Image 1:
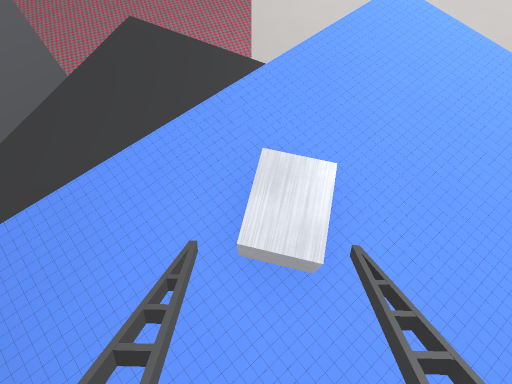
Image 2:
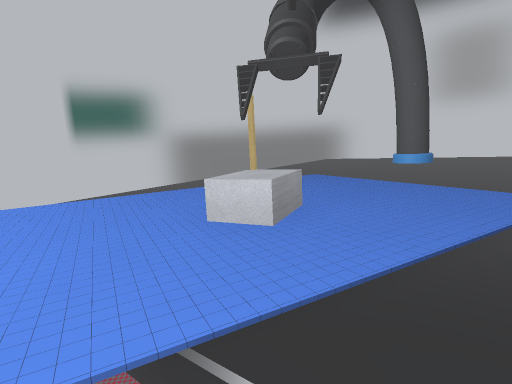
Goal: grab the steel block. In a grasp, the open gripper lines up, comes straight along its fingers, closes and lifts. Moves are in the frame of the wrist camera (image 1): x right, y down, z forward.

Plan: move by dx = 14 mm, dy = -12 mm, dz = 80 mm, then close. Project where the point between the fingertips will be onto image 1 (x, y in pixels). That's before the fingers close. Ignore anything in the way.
(286, 212)

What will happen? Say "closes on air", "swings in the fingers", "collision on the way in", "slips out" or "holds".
swings in the fingers

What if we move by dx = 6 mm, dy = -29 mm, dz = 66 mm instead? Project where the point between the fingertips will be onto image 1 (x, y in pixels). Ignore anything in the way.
(277, 189)

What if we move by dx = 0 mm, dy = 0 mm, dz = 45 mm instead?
(269, 235)

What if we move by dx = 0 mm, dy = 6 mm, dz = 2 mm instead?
(273, 259)

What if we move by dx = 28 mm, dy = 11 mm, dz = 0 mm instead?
(332, 271)

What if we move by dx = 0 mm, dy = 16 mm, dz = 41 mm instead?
(269, 260)

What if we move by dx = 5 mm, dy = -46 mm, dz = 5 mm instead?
(283, 154)

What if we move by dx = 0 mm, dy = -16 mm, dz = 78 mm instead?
(267, 206)
